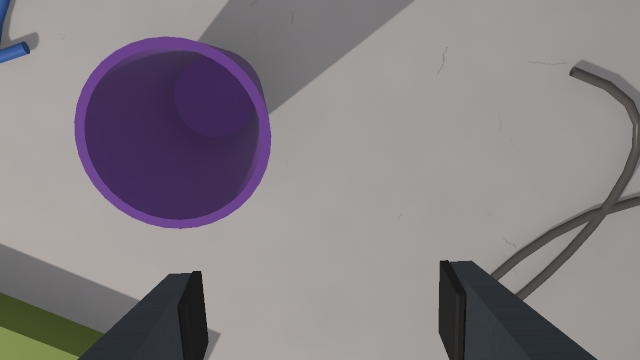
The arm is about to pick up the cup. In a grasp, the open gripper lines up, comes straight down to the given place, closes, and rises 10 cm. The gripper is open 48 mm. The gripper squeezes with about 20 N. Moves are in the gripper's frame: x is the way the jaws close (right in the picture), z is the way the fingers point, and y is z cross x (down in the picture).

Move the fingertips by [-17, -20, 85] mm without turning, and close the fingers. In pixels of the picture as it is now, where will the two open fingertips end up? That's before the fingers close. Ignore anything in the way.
[191, 130] and [334, 124]

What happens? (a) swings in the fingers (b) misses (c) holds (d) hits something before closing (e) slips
b

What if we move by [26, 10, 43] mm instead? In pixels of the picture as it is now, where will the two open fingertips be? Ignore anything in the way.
[326, 258] and [497, 251]

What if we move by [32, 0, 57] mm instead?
[345, 209] and [505, 202]
